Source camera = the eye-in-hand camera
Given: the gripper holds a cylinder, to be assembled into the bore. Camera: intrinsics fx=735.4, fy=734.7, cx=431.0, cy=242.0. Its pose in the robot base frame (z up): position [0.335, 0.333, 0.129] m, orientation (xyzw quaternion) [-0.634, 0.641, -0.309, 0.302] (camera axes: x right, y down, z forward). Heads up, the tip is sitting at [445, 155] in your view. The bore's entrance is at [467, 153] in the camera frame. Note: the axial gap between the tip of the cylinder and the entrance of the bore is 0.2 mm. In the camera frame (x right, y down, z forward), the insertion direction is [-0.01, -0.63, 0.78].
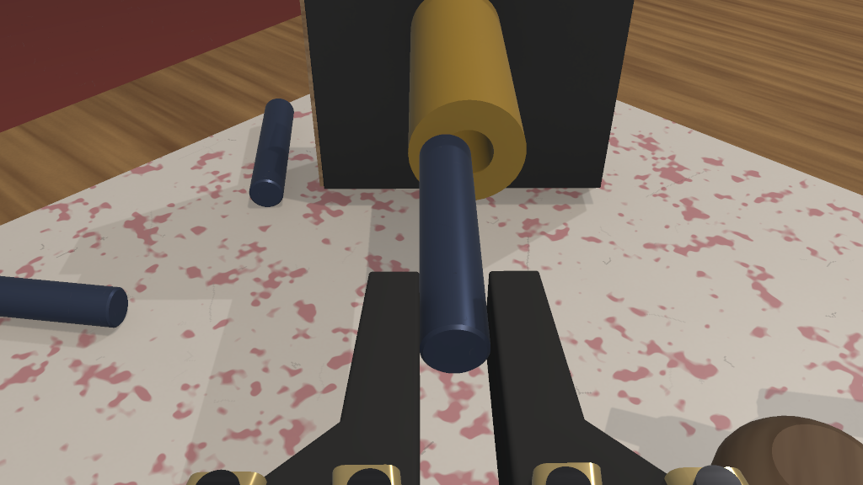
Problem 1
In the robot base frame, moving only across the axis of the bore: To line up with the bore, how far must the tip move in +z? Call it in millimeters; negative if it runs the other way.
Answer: 0.4
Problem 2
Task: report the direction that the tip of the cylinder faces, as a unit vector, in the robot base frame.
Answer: [1.00, 0.00, 0.00]
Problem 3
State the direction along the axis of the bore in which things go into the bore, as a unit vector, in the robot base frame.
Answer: [1.00, 0.00, 0.00]
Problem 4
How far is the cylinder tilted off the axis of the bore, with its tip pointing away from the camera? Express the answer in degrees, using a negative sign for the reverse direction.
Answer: 0
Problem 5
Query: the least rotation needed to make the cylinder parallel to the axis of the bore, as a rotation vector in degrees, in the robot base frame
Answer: [0, 0, 0]
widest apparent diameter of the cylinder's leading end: 46 px
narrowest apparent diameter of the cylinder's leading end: 39 px
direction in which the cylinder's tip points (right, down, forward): [-0.01, -0.63, 0.78]
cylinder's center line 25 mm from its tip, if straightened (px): [449, 236]
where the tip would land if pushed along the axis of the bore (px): [445, 154]
